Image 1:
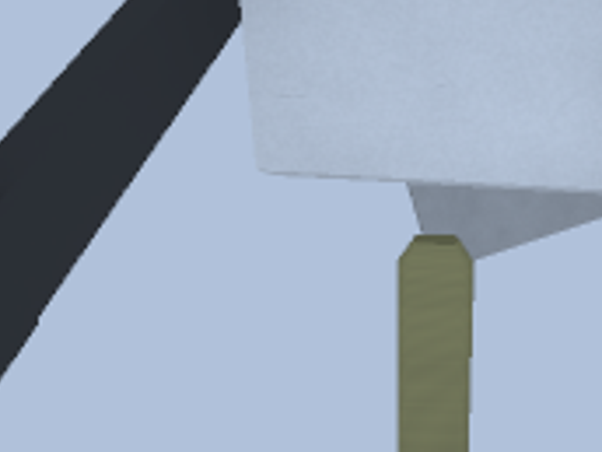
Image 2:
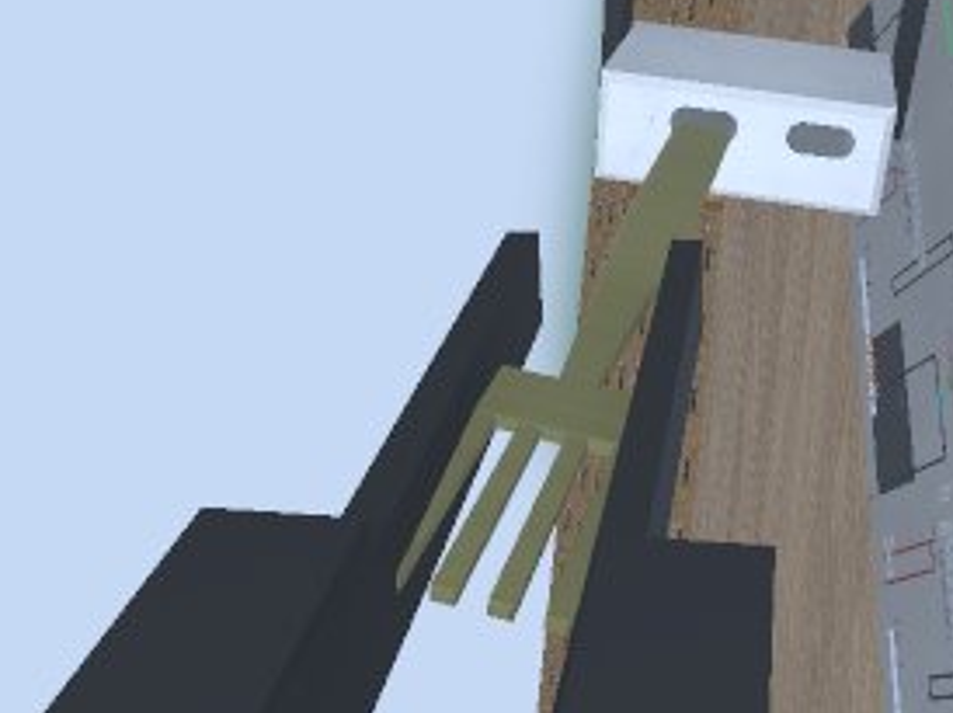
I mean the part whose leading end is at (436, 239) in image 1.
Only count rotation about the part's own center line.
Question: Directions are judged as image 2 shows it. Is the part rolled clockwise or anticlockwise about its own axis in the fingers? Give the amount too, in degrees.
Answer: 10° clockwise
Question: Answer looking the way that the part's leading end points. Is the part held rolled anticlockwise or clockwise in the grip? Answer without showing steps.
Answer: clockwise
